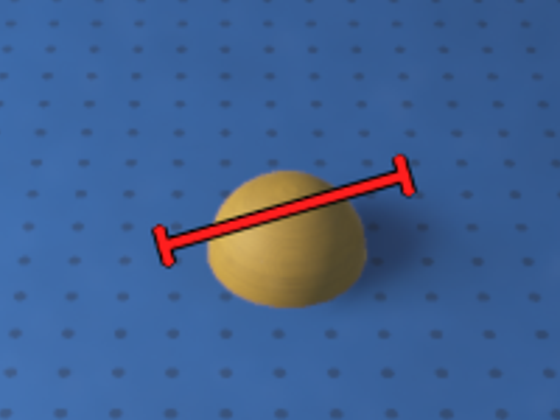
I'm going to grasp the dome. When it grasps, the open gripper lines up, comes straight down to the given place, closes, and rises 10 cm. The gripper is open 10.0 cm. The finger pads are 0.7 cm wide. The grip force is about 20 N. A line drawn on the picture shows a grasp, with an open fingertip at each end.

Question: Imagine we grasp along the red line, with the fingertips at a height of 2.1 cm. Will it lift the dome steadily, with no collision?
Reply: No.
